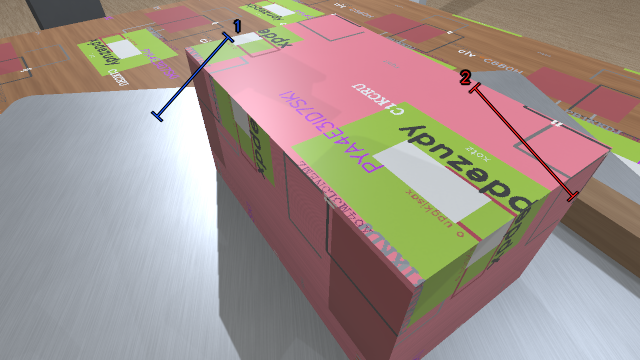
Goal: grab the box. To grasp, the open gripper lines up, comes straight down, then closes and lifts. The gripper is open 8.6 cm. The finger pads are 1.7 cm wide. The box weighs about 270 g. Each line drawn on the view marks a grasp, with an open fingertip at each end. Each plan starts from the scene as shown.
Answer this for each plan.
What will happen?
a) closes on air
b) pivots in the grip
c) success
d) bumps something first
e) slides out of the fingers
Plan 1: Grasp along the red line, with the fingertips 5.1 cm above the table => d
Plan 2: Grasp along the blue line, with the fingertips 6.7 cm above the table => e
